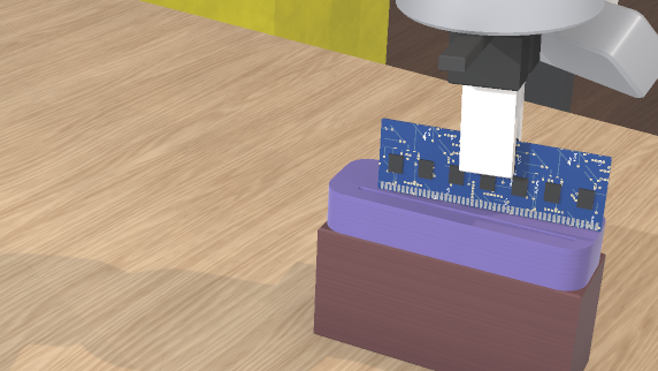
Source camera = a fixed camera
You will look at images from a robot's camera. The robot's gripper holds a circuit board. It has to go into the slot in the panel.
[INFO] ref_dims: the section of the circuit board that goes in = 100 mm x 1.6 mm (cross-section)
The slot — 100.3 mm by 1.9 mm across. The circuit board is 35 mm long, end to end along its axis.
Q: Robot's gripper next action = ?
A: Roll the circuit board 4° clockwise, as seen from its upper end. Shift the circuit board 10 mm left and 2 mm away from the camera. Then push it straight in.
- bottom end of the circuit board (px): x=485, y=208
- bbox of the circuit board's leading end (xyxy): [383, 188, 595, 230]
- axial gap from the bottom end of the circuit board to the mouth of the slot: 4 mm
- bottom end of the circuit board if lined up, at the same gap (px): x=463, y=204
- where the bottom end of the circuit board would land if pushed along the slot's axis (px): x=484, y=217
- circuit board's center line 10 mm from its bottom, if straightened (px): x=487, y=188
